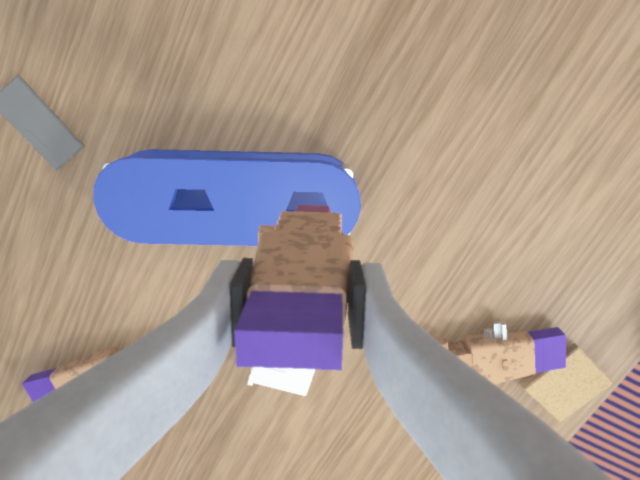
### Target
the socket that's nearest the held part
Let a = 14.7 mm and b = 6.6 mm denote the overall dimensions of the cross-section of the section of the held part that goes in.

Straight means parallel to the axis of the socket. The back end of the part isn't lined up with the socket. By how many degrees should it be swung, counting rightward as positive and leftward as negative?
+1.9°
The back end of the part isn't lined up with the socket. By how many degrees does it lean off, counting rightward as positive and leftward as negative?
-1.9°
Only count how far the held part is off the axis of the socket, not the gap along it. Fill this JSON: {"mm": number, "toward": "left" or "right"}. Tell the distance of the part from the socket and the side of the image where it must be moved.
{"mm": 2, "toward": "left"}
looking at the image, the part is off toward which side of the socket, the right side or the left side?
the right side
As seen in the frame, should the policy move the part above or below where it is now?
Below
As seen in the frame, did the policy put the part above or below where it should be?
Above
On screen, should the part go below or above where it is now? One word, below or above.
below
